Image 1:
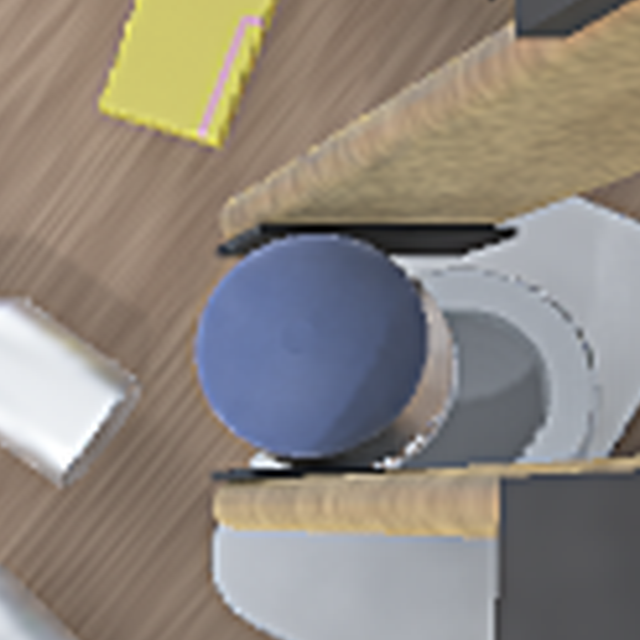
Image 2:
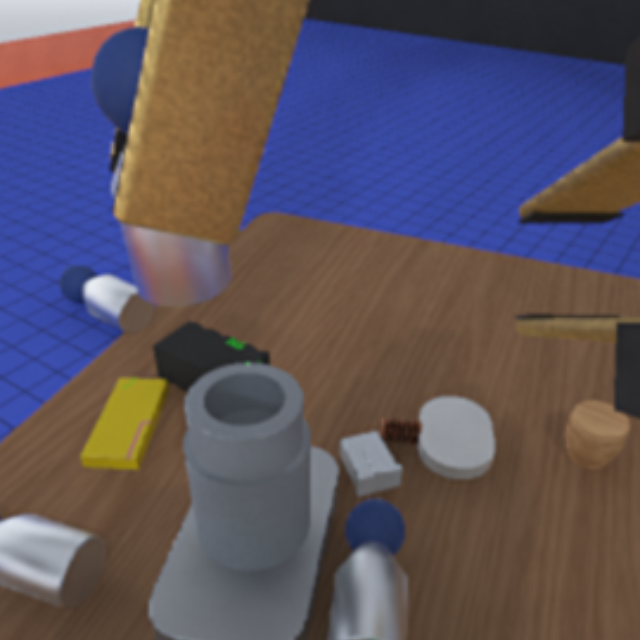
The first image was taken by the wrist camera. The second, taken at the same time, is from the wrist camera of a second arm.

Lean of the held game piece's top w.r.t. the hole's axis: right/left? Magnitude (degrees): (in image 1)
left, 3°
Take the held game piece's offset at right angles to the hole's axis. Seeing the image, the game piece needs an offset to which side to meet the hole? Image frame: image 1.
The right
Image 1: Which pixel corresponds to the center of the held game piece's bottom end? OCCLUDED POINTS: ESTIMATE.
(350, 377)
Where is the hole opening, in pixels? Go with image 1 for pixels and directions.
(455, 396)
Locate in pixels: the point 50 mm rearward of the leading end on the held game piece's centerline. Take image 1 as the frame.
(300, 339)
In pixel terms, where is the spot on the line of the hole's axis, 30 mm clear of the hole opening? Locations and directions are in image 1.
(463, 379)
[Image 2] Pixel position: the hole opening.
(244, 398)
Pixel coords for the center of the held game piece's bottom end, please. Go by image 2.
(185, 282)
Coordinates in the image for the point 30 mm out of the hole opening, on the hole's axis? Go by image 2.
(237, 302)
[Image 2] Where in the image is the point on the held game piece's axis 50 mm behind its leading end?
(137, 42)
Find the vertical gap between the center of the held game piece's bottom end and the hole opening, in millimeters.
37.4 mm
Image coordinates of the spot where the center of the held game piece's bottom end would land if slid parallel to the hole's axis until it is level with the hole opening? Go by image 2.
(201, 406)
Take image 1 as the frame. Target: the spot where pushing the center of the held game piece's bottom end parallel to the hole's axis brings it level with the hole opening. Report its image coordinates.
(357, 398)
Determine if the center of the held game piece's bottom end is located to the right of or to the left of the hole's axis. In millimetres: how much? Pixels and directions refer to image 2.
left, 11.5 mm
